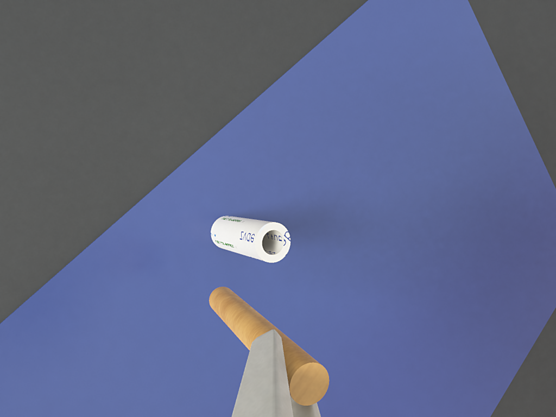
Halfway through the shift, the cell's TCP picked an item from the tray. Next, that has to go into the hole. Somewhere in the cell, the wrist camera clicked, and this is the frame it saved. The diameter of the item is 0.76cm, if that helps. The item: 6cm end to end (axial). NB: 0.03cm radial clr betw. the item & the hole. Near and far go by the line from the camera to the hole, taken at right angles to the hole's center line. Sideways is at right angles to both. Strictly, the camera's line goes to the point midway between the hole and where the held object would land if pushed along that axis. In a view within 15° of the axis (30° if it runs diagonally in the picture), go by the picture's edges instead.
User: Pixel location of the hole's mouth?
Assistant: (273, 242)
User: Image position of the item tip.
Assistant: (221, 299)
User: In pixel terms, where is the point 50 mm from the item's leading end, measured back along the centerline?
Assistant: (288, 363)
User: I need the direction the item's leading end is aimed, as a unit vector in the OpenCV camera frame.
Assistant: [-0.37, -0.06, 0.93]
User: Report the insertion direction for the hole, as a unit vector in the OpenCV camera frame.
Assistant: [-0.49, -0.04, 0.87]
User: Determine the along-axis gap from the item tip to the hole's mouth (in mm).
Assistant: 3.9 mm
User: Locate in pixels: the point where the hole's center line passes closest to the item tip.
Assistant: (279, 243)
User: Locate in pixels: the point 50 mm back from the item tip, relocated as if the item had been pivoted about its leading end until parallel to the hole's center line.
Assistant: (318, 353)
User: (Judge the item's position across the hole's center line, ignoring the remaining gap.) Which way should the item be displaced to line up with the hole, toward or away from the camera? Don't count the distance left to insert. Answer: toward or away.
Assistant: away
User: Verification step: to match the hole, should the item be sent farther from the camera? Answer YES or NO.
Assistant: YES
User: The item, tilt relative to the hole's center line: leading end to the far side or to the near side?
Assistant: Far side
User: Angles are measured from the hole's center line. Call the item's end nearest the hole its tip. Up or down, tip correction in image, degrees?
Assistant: Down 4°
